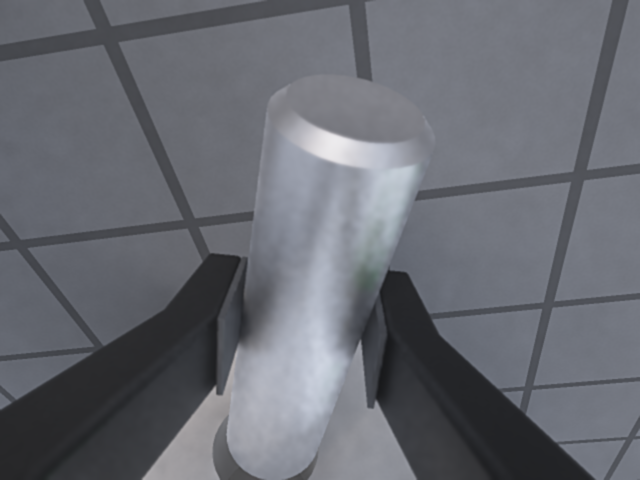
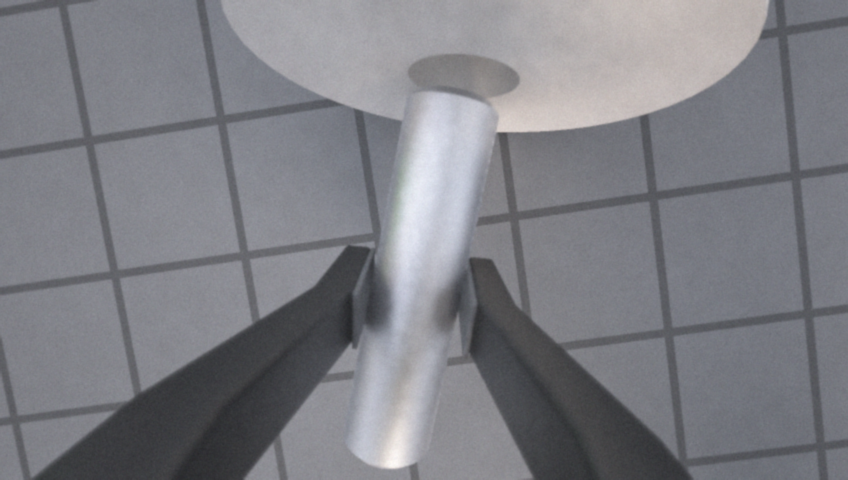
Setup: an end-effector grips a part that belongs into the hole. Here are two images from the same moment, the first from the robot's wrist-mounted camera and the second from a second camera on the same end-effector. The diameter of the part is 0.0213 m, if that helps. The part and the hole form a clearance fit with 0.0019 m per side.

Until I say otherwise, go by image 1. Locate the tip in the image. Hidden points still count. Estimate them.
x=272, y=437
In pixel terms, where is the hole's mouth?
x=266, y=446
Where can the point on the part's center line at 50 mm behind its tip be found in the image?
x=309, y=291
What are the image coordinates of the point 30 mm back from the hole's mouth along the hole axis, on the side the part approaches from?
x=267, y=377
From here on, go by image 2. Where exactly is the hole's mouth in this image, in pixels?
x=463, y=79
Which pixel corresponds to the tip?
x=454, y=100
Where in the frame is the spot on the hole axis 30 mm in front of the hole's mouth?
x=449, y=212
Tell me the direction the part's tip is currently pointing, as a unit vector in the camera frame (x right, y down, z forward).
[0.20, -0.98, -0.09]
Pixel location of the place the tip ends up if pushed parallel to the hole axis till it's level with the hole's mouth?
x=456, y=78
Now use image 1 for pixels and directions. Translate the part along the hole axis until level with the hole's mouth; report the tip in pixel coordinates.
x=272, y=446
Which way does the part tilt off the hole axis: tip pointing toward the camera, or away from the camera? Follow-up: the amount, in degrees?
toward, 1°
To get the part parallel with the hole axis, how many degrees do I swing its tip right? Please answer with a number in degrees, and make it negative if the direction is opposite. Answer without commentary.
6
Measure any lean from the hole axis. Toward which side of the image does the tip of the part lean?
Left
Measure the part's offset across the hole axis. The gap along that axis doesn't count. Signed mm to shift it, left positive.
1.5 mm
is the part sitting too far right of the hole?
yes
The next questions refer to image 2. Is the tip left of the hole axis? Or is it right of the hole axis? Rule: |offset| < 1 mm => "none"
left
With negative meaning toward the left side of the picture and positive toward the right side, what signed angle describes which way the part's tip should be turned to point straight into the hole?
-6°
